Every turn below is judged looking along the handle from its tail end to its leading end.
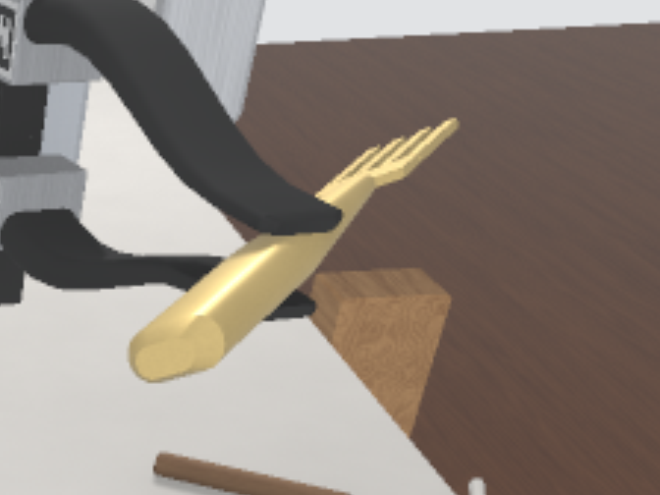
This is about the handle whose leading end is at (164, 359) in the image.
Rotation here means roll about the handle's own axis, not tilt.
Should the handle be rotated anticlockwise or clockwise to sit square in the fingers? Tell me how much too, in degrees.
29° anticlockwise
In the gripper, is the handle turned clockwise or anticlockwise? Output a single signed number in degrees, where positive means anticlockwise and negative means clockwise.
-29
